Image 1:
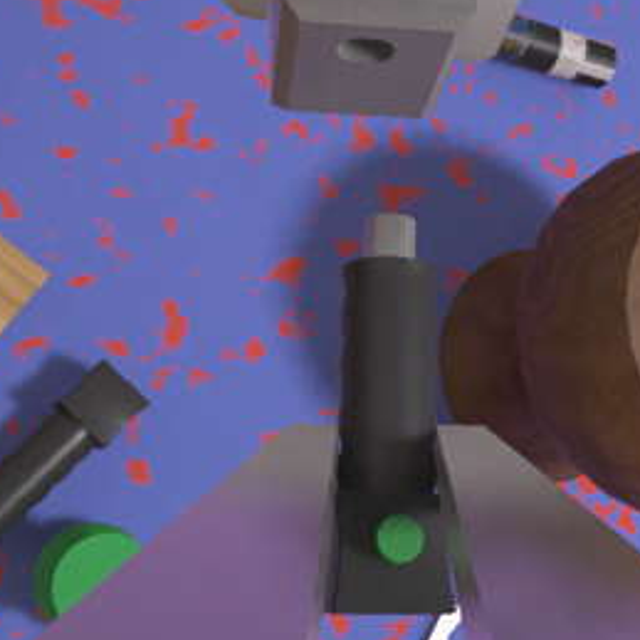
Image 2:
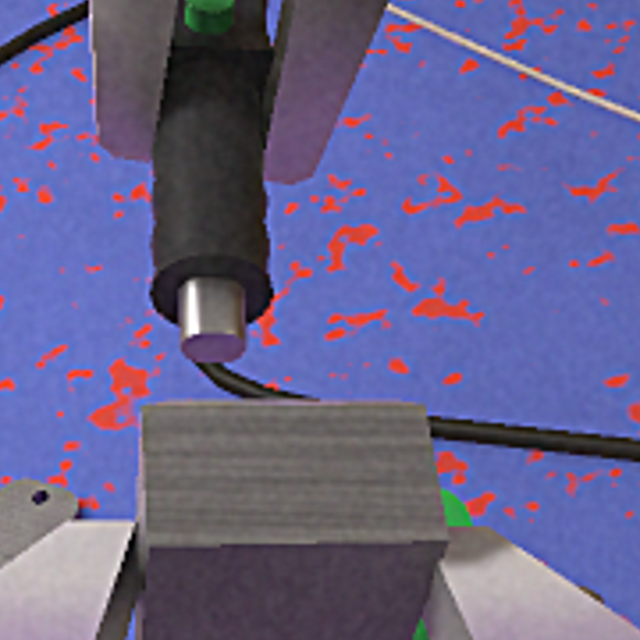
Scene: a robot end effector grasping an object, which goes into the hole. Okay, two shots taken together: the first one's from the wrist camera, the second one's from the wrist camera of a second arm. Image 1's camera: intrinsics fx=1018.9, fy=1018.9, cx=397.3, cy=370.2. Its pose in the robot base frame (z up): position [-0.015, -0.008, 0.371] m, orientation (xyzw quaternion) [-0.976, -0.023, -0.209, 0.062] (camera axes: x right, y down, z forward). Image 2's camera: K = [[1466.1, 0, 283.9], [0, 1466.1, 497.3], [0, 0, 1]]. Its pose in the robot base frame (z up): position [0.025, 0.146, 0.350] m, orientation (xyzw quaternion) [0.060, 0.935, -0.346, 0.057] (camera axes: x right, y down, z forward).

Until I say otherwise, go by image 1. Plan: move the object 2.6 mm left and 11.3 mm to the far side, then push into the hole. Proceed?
Not yet. That move goes the wrong way. Swing the object's back end 2° right, pivoting on its tip. Shift the object 2.6 mm left and 11.3 mm to the near side. Then push it straight in.
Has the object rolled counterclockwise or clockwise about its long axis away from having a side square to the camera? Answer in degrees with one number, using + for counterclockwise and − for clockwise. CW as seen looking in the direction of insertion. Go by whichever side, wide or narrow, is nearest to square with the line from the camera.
-10
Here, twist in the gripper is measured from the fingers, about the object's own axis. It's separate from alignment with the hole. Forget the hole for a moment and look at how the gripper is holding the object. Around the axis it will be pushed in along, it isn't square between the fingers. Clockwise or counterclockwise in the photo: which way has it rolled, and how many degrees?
clockwise, 8 degrees
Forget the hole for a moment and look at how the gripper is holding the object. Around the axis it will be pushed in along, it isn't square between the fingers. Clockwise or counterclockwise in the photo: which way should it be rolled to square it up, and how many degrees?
counterclockwise, 8 degrees
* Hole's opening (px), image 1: [365, 50]
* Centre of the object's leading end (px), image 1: [389, 220]
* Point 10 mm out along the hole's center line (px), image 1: [367, 118]
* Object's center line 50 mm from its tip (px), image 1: [385, 583]
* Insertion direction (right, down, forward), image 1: [-0.03, -0.97, 0.24]
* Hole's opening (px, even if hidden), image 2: [282, 439]
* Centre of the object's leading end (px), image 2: [213, 348]
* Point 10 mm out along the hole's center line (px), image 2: [273, 355]
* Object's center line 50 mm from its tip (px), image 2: [204, 41]
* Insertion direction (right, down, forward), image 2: [0.09, 0.83, -0.55]
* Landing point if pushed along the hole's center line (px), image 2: [226, 503]
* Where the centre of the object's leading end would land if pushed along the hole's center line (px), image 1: [385, 92]
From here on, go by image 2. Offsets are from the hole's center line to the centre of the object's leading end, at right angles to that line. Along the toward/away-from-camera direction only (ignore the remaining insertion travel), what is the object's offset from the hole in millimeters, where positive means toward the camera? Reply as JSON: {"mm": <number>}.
{"mm": -9.9}
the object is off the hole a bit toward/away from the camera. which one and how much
away, 9.9 mm
